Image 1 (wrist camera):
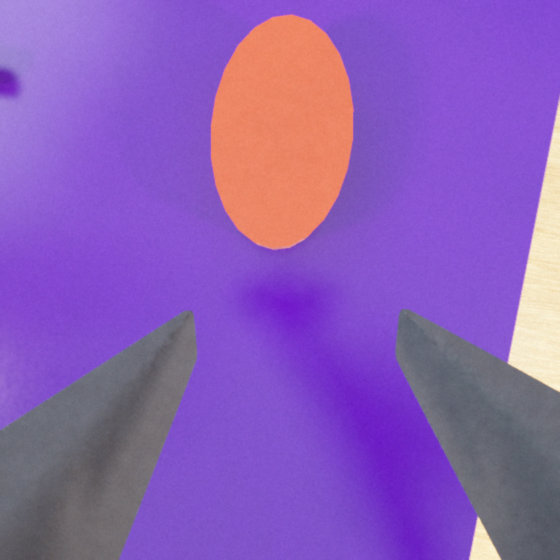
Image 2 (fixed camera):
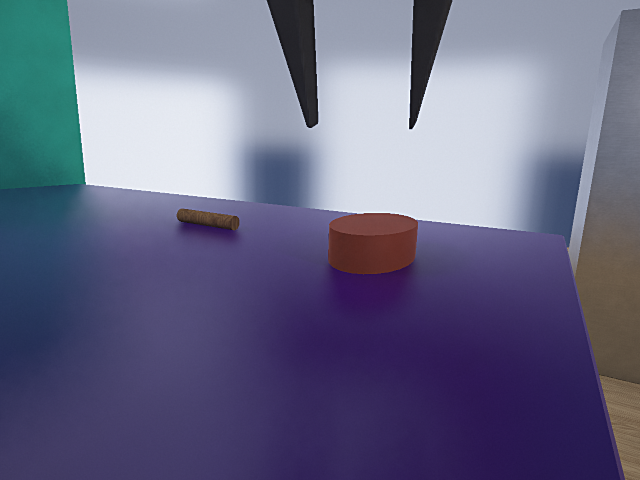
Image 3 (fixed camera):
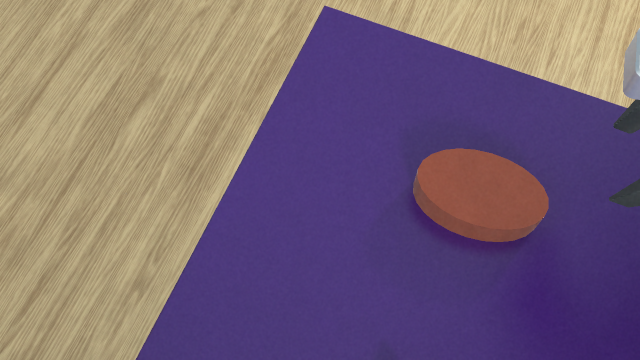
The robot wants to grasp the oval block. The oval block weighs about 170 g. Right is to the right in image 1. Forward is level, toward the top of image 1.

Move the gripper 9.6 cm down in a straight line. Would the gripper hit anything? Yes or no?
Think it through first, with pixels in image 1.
Path of the gripper's tip: (296, 333) to (289, 299)
Height above the table: 10.5 cm to 0.9 cm
Nothing is in the way.
Answer: No
